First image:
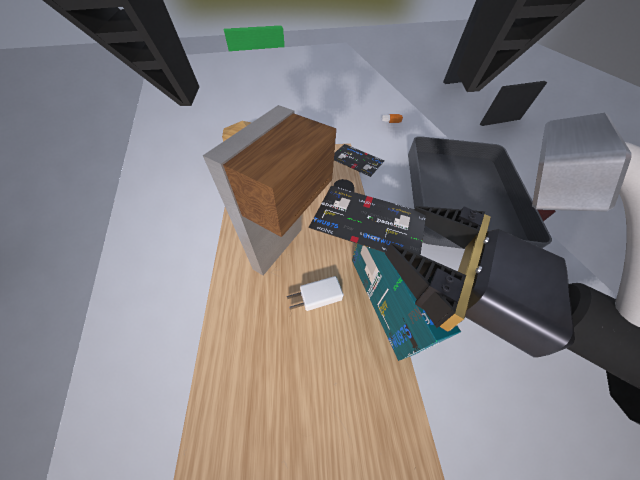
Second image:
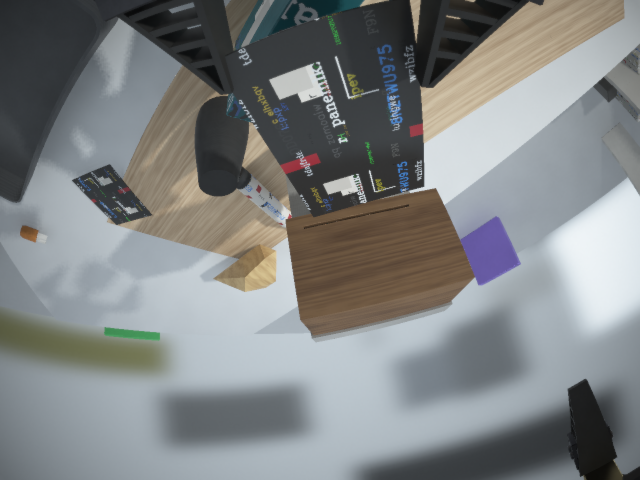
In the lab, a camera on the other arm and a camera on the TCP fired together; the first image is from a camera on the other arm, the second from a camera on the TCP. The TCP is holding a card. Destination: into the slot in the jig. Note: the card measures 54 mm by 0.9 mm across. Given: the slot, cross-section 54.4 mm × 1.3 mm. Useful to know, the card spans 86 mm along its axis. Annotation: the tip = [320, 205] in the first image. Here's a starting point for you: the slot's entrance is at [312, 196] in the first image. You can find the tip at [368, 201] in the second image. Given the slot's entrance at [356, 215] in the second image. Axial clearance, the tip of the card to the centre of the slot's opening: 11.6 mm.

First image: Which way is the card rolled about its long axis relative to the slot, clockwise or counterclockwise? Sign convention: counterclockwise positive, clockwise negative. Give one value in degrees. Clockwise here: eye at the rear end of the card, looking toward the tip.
-3

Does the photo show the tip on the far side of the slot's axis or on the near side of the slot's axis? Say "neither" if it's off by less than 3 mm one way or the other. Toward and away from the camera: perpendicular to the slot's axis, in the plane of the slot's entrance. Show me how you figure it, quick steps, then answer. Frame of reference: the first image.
The first image: tip at [320, 205], slot at [312, 196]
The second image: tip at [368, 201], slot at [356, 215]
Let g be the gap along the axis, d the offset away from the first image's camera, and s the offset downward in the first image
s ≈ 3.7 mm
In the first image it looks 9.1 mm out along the axis: 0.92 g + 0.38 d = 9.1
In the second image it looks 5.6 mm across the axis (right is positive): -0.8 d + 0.6 s = 5.6
Solving: g = 11.6 mm, d = -4.2 mm
Answer: near side

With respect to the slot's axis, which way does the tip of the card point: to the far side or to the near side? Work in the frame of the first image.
near side

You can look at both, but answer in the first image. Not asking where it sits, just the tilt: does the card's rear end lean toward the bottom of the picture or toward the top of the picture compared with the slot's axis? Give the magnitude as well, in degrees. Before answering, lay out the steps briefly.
Tip at [320, 205]
50 mm back along its center line: [378, 222]
If it were straight, that would be at [374, 230]
The difference has a component of 8.7 px toward the top of the picture
At about 1.27 px/mm, that's 8.7 / 1.27 = 6.9 mm
Its rear end leans asin(6.9 / 50) = 8° that way, so its tip points toward the bottom of the picture
Answer: 8° up

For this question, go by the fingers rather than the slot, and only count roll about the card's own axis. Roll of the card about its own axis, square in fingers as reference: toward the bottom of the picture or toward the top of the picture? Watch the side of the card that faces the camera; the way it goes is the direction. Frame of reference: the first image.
down

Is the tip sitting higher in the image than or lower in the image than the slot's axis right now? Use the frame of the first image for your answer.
lower

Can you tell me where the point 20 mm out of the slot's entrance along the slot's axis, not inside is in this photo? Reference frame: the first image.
[332, 205]

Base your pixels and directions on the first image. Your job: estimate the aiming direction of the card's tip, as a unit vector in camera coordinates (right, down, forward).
[-0.93, -0.31, 0.18]

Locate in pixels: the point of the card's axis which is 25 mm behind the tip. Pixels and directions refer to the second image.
[358, 167]

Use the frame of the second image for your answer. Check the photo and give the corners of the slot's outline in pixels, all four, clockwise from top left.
[305, 225], [406, 204], [406, 206], [305, 228]

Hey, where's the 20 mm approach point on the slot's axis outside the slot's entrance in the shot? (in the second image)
[356, 191]

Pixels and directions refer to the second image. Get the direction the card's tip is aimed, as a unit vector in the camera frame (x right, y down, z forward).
[0.30, 0.43, 0.85]

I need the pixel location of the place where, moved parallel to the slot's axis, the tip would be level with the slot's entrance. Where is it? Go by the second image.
[368, 214]

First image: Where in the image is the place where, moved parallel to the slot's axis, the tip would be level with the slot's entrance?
[309, 199]
